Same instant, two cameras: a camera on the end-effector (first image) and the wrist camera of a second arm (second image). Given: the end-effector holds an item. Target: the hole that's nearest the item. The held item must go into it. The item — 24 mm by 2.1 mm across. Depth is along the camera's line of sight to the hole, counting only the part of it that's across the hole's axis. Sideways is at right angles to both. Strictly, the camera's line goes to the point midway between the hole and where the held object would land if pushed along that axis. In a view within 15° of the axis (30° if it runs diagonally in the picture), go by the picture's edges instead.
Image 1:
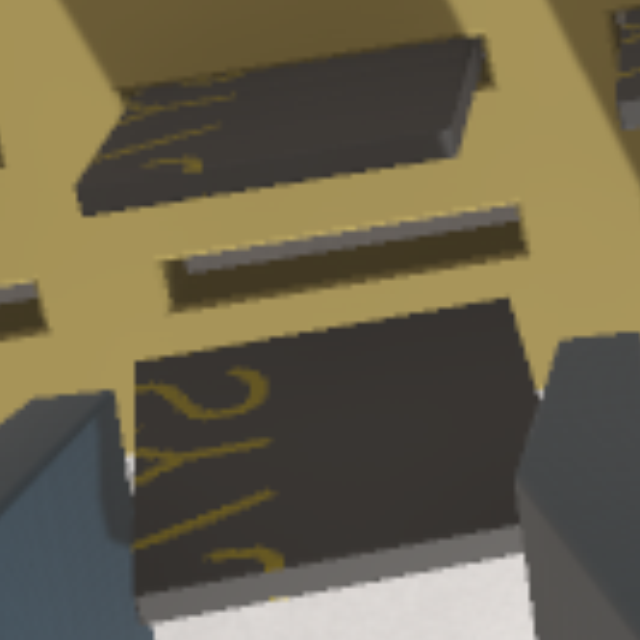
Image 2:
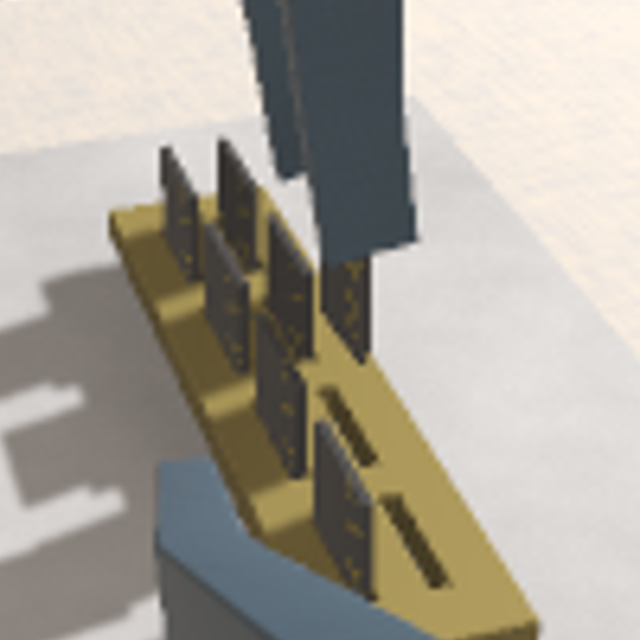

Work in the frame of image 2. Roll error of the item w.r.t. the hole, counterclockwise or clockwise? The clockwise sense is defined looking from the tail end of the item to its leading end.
Clockwise
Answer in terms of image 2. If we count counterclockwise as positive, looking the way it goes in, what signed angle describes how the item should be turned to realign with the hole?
3°
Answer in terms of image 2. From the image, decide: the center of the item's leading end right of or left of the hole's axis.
Left
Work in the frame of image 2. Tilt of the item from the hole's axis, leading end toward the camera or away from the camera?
Toward
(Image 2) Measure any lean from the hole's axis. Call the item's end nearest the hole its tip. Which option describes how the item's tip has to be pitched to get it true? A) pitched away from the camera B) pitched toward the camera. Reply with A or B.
A
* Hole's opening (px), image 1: (342, 257)
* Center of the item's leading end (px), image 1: (326, 342)
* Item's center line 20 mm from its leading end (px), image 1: (345, 474)
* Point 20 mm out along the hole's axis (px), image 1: (307, 359)
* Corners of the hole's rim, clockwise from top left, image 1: (159, 262), (515, 205), (524, 251), (170, 308)
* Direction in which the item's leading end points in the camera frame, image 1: [-0.23, -0.36, 0.90]
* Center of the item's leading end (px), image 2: (343, 336)
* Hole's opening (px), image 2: (346, 424)
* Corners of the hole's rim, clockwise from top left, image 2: (315, 388), (332, 384), (378, 462), (360, 466)
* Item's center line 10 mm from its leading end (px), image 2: (345, 284)
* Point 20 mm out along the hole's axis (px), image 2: (348, 332)
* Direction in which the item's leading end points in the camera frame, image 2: [-0.01, 0.90, 0.44]
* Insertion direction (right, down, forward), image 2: [0.01, 0.81, 0.59]
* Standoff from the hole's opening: 18.4 mm
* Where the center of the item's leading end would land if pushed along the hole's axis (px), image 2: (342, 421)
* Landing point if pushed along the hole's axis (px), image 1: (357, 249)
